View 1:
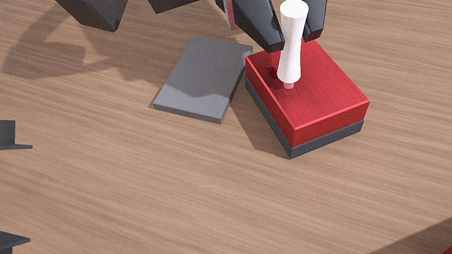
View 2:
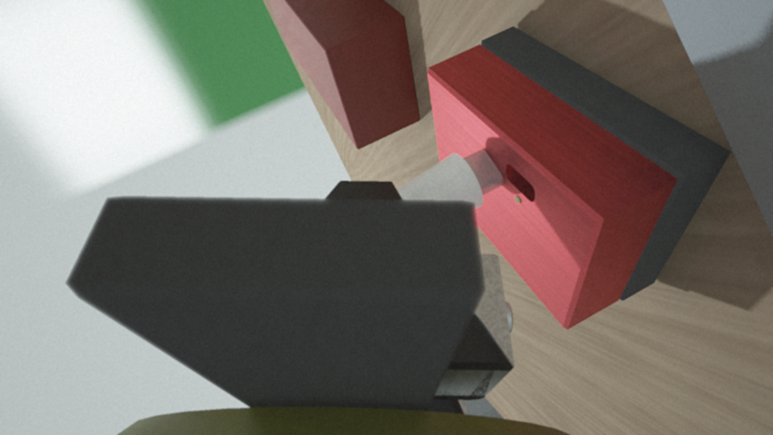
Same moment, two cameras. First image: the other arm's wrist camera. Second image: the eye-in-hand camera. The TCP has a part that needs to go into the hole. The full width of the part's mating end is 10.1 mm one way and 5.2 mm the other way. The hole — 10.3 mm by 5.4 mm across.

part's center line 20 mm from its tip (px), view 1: (290, 55)
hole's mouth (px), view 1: (273, 73)
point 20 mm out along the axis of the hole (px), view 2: (440, 223)
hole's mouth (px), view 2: (519, 182)
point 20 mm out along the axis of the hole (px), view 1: (274, 46)
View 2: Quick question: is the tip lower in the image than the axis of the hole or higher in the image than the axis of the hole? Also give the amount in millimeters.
higher, 6 mm
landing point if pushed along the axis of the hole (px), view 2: (491, 167)
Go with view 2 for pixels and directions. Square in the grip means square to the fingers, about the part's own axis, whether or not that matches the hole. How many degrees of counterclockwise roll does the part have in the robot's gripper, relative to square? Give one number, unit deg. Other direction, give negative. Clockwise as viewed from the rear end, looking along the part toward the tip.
-13
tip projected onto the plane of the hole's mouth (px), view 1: (288, 82)
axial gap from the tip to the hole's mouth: 0 mm
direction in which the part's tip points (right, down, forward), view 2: [0.89, -0.44, 0.14]
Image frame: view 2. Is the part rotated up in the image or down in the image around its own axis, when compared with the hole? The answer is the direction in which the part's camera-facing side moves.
down
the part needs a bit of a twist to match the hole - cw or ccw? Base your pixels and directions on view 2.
ccw
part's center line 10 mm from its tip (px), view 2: (455, 185)
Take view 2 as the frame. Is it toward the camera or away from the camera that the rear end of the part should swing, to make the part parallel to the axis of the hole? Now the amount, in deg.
0 deg
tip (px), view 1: (288, 82)
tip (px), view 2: (491, 167)
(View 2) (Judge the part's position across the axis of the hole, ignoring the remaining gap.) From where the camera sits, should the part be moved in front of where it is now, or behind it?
in front
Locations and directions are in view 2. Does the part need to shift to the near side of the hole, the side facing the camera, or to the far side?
near
